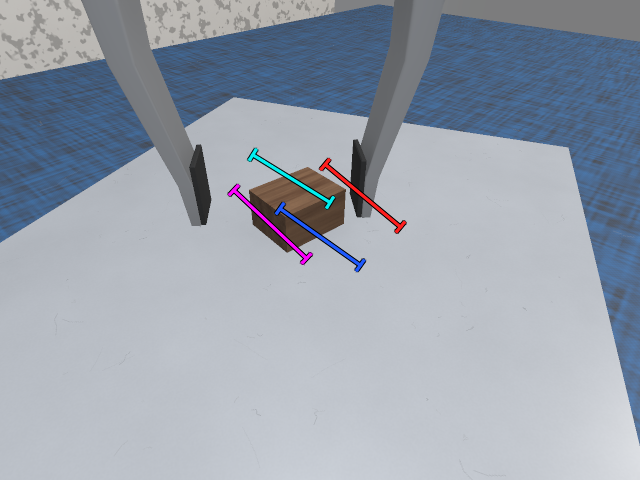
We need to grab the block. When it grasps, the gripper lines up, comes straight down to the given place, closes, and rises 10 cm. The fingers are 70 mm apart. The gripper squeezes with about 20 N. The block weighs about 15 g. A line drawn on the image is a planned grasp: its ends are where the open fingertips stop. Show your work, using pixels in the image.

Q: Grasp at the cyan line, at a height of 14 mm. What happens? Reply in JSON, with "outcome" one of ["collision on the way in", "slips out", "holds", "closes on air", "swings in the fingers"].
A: Open fingertips: (252, 154) and (330, 202)
Way in: a finger hits the block at (342, 188).
Answer: {"outcome": "collision on the way in"}
